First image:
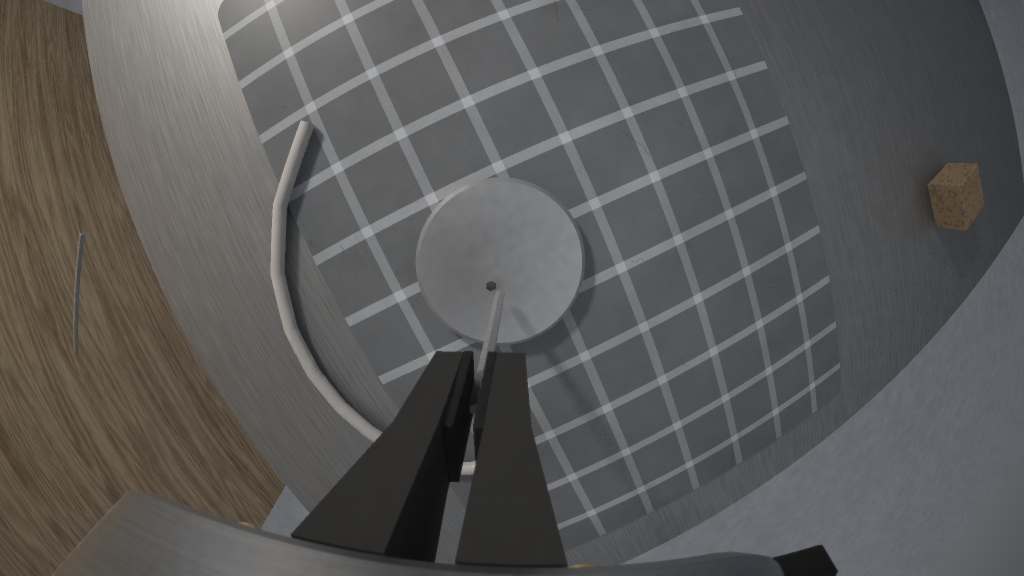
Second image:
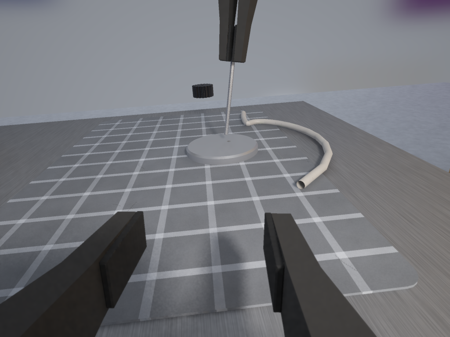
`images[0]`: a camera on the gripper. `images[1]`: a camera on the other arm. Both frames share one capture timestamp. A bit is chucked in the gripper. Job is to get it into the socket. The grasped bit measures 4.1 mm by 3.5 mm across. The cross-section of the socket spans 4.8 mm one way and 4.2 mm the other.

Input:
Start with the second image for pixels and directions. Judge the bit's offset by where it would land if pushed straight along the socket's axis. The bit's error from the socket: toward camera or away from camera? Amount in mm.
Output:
Away from camera, 3 mm.
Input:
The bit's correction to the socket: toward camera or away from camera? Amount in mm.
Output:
Toward camera, 3 mm.
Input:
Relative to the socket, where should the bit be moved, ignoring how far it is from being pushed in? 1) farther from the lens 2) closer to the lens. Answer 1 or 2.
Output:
2
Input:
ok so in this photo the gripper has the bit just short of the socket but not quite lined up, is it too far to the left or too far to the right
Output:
too far to the left
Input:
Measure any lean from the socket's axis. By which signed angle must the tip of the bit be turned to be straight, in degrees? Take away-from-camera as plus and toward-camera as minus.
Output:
+3.2°
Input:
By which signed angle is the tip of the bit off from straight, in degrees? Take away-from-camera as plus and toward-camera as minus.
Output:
-3.2°
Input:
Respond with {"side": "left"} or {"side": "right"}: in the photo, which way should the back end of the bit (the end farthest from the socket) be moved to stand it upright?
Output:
{"side": "left"}
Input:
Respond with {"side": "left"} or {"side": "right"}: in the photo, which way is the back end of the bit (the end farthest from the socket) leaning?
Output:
{"side": "right"}
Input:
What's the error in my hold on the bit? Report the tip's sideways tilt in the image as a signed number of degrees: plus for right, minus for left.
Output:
-8.4°
